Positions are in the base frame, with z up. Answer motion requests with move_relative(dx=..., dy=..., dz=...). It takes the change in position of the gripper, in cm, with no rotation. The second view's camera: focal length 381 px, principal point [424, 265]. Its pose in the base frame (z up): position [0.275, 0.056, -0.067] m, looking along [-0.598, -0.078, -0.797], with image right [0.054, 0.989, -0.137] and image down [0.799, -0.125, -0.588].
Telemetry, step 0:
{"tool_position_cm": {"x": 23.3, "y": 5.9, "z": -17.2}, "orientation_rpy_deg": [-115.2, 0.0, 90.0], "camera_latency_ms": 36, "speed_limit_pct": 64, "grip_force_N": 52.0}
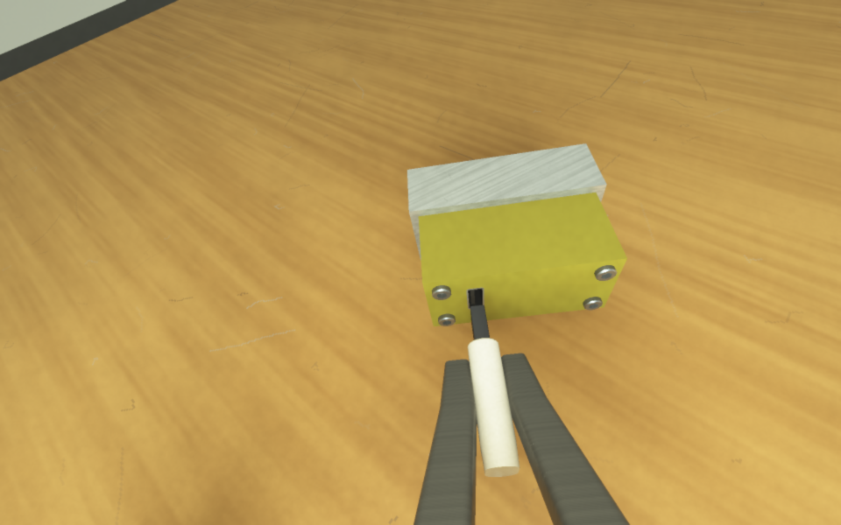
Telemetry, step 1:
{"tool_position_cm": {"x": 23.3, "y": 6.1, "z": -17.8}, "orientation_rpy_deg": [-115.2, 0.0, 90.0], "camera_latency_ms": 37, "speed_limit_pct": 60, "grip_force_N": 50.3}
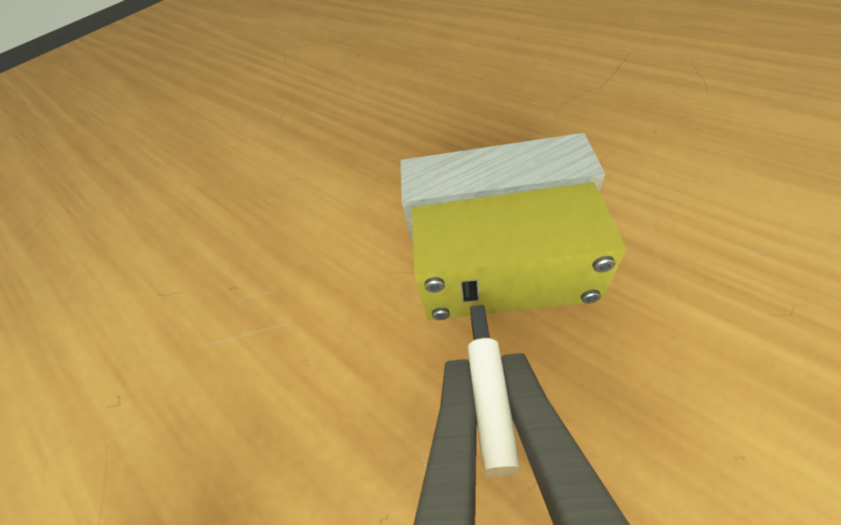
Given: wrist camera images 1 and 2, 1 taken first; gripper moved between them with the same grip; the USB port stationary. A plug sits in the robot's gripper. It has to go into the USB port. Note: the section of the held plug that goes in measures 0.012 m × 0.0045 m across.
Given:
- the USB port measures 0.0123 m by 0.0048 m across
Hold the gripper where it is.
move_relative(dx=0.0, dy=0.0, dz=0.0)
